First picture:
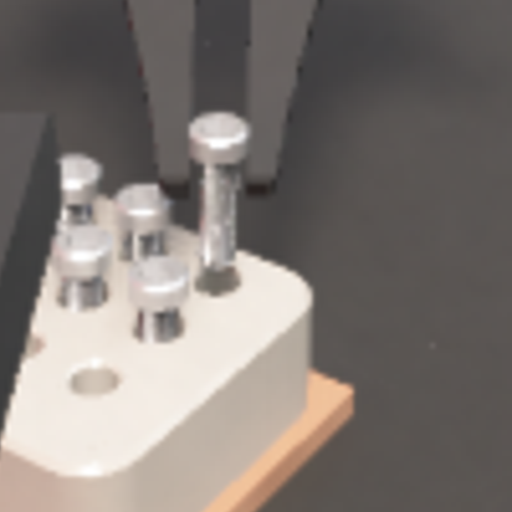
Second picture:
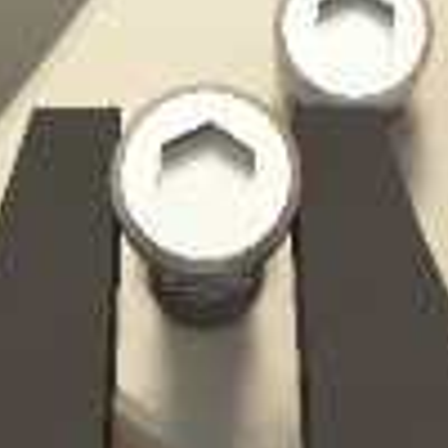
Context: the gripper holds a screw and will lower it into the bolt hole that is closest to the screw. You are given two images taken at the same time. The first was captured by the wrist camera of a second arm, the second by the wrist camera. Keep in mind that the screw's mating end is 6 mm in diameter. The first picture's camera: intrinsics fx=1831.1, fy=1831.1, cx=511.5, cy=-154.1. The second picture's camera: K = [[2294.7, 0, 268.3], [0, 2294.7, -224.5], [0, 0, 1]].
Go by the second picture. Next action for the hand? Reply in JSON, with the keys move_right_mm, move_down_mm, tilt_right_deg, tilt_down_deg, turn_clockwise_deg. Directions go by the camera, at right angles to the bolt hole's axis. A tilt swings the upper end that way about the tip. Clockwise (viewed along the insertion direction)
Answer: {"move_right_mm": -0.1, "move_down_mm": 0.1, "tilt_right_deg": 0, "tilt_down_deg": 0, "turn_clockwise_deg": 0}
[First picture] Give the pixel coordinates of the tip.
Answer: (216, 258)
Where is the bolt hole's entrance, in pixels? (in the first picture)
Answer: (217, 280)
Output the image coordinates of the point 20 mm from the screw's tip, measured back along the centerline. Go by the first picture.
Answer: (218, 149)
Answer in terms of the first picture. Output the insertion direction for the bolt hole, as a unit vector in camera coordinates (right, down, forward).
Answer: [-0.07, 0.93, 0.36]
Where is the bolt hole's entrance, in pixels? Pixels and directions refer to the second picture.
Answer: (205, 267)
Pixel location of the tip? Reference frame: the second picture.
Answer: (207, 255)
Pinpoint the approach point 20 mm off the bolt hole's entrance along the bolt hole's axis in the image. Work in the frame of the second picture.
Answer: (205, 207)
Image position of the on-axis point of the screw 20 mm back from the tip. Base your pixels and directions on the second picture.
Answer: (206, 190)
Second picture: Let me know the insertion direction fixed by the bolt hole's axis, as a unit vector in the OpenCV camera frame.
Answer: [-0.02, 0.35, 0.93]
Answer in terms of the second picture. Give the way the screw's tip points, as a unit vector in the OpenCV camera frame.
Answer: [-0.02, 0.36, 0.93]
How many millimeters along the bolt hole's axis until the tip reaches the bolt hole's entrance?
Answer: 4 mm
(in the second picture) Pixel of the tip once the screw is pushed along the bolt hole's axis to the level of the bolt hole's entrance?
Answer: (207, 266)
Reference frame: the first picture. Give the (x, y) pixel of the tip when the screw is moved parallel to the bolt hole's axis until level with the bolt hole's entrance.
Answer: (216, 280)
